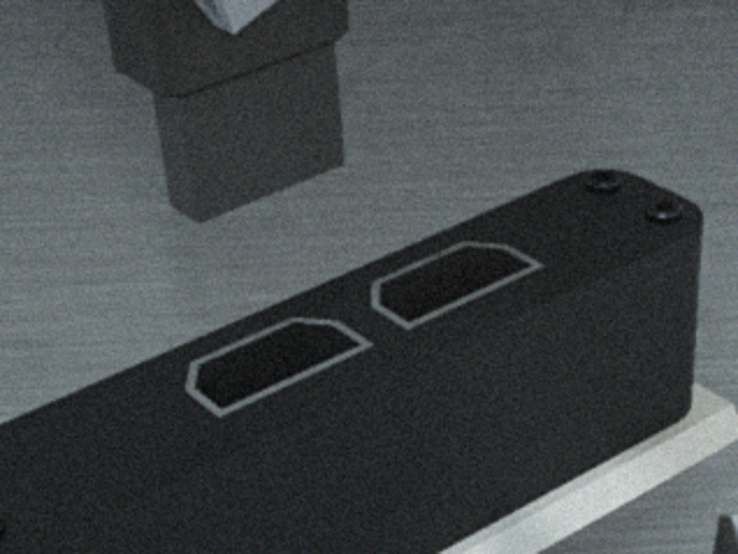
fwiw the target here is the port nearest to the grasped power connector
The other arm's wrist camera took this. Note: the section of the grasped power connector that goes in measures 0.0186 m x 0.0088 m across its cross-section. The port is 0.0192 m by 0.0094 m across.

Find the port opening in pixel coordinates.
(270, 359)

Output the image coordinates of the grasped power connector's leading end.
(249, 180)

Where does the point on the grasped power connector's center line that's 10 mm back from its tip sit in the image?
(238, 92)

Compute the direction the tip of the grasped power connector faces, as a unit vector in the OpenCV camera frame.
[0.06, 0.79, 0.61]

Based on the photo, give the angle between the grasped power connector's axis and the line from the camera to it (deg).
63

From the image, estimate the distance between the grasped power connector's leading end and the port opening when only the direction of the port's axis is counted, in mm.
22.6

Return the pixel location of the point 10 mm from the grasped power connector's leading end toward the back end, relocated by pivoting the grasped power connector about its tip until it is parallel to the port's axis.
(238, 92)

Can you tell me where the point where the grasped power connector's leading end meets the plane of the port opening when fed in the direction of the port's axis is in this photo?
(271, 359)

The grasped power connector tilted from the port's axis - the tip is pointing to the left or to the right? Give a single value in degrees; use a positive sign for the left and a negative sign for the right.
0
